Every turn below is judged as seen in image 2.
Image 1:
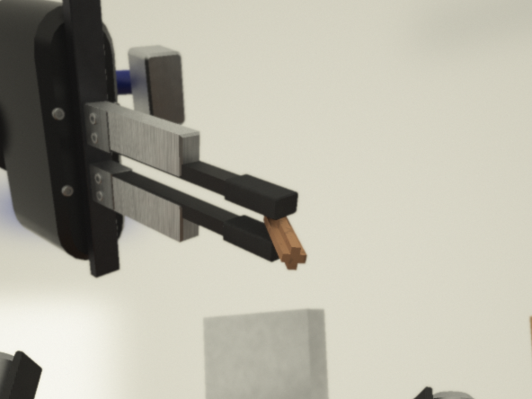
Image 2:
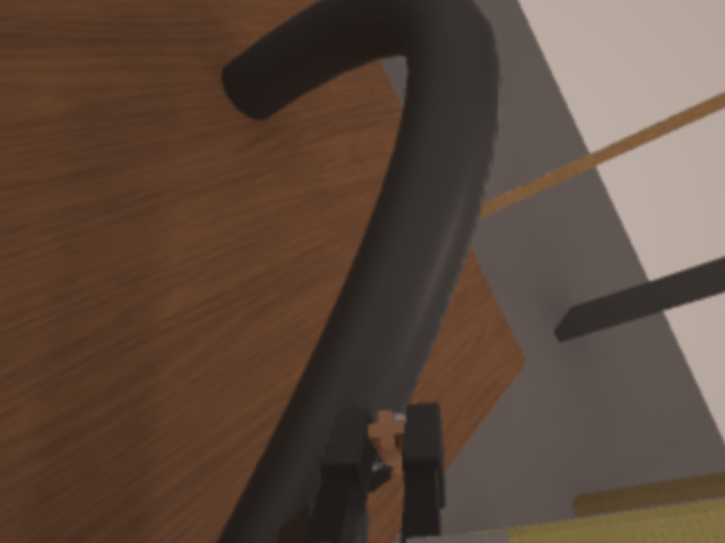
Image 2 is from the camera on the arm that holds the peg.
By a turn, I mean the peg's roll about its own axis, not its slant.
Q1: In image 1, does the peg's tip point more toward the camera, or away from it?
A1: toward
